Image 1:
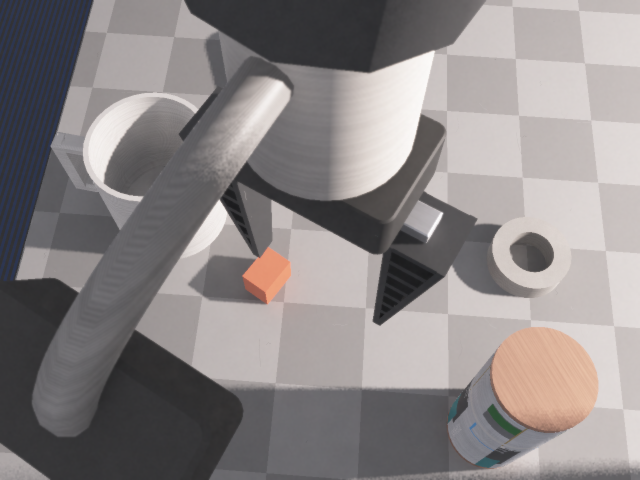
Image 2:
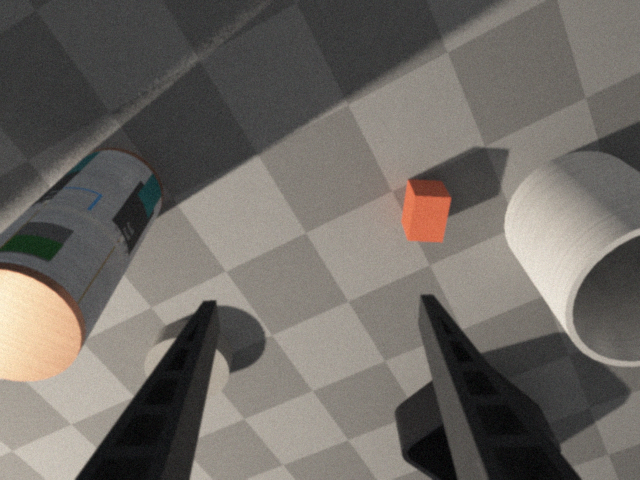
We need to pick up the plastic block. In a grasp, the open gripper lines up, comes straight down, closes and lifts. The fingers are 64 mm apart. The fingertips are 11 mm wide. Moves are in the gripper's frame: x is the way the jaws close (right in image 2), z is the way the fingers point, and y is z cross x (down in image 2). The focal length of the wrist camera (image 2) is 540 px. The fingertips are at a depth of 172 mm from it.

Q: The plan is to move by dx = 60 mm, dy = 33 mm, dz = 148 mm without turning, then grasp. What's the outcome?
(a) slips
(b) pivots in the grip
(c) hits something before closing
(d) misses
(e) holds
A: e
